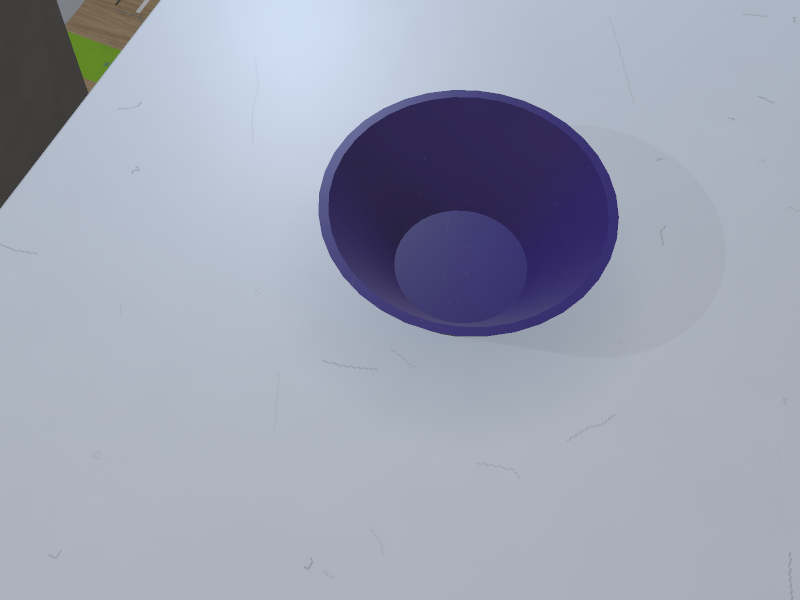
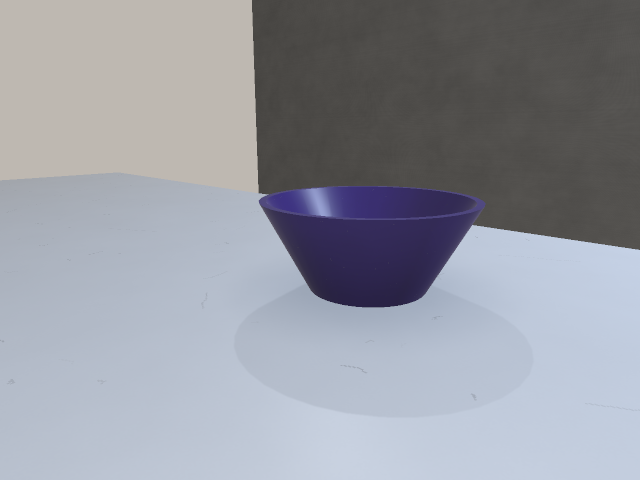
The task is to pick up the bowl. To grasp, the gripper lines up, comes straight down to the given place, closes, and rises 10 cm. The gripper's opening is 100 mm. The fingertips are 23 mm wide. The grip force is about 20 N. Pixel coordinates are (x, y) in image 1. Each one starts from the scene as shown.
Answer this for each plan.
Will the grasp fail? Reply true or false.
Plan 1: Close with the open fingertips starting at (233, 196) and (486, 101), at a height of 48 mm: true
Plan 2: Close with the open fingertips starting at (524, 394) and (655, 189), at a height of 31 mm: true
